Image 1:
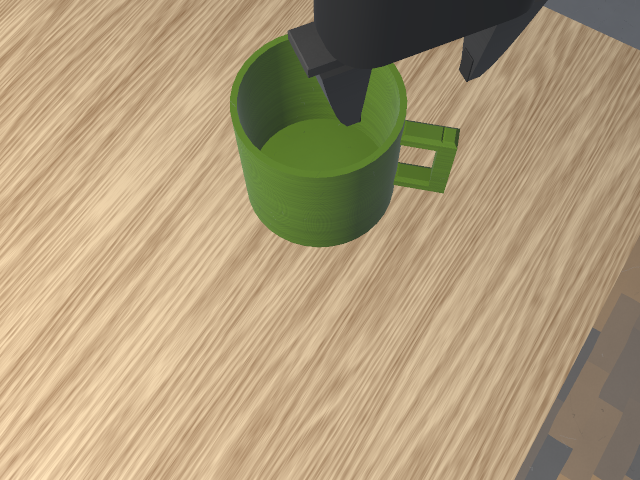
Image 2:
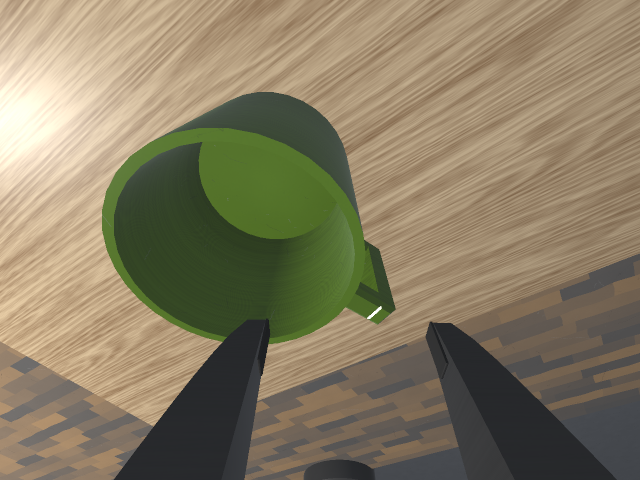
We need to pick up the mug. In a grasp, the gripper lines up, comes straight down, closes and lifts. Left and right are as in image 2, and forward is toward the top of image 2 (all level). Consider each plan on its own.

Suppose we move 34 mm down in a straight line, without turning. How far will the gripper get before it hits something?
All the way

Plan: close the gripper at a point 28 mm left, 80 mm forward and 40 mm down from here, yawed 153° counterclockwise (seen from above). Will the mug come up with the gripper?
No.

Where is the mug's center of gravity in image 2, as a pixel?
(272, 207)

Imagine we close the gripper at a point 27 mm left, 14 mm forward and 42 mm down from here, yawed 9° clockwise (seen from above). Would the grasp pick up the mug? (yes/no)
no

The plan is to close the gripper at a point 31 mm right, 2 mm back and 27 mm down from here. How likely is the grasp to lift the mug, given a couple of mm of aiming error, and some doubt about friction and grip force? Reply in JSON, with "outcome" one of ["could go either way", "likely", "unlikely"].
{"outcome": "unlikely"}

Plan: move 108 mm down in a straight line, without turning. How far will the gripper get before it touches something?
About 67 mm

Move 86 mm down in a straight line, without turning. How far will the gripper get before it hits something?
About 67 mm

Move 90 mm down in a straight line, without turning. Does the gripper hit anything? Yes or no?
Yes
